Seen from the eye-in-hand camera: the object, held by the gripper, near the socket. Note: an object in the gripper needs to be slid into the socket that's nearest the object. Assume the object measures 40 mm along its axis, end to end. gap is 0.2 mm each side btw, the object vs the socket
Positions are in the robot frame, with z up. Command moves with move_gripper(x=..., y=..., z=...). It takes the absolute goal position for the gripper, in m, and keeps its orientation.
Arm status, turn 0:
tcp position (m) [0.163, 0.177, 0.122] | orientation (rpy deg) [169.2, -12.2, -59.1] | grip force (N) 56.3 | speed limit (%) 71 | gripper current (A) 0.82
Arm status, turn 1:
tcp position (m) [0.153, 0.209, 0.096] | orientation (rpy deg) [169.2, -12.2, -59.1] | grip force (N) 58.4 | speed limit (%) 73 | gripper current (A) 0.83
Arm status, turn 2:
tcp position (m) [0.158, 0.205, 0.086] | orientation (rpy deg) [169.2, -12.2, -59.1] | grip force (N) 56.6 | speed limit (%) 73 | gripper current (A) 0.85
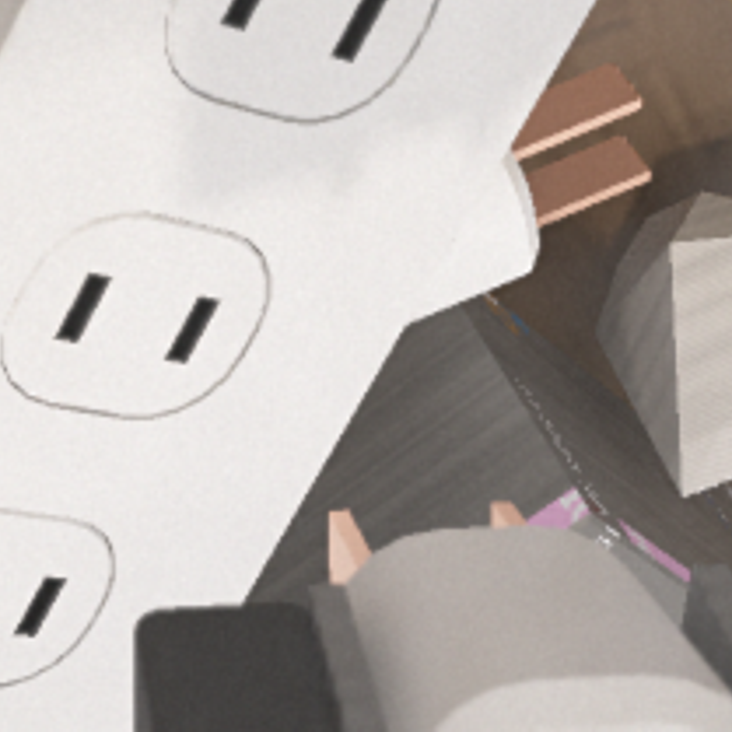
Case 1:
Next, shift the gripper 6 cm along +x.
move_gripper(x=0.218, y=0.205, z=0.086)

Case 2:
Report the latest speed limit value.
73%

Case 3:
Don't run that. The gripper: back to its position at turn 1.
move_gripper(x=0.153, y=0.209, z=0.096)
